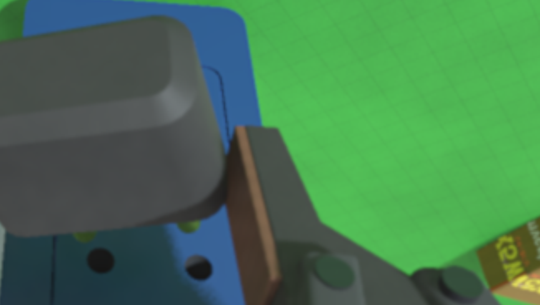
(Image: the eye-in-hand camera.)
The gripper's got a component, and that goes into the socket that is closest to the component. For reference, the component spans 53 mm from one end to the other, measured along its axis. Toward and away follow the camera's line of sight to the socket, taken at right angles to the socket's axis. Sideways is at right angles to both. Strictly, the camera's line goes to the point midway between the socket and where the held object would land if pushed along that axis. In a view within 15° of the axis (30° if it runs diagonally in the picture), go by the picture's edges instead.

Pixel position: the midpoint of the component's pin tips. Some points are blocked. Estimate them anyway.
(136, 227)
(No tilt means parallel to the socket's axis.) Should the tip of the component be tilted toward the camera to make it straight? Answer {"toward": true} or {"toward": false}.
{"toward": true}
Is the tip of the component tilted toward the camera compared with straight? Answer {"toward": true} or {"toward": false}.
{"toward": false}
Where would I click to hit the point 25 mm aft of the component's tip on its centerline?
(101, 168)
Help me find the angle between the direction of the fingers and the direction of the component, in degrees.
72.1
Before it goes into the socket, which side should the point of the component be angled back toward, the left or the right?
It should be angled back toward the left.
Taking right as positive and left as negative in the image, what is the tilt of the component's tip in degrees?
17.8°
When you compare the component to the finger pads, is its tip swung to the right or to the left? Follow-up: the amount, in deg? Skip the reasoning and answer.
21.2° right
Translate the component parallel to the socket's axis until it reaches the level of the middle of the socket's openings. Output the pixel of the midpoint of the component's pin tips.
(127, 258)
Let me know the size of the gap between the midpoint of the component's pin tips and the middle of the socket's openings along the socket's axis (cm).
1.22
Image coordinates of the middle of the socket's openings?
(149, 264)
